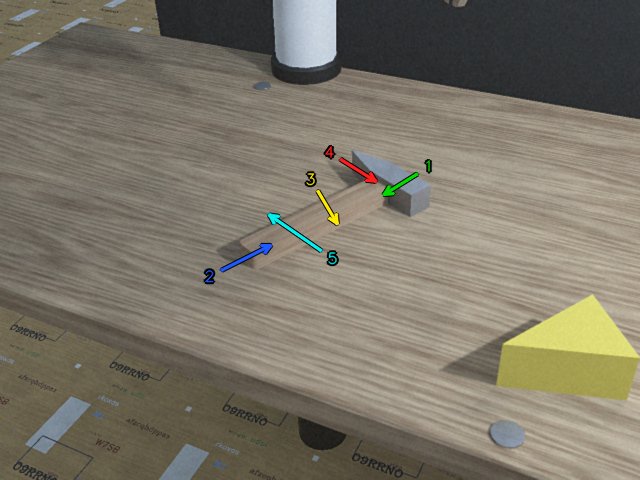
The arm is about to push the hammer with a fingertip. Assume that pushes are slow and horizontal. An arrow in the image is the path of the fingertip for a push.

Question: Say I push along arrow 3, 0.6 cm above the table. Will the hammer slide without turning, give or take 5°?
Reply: No
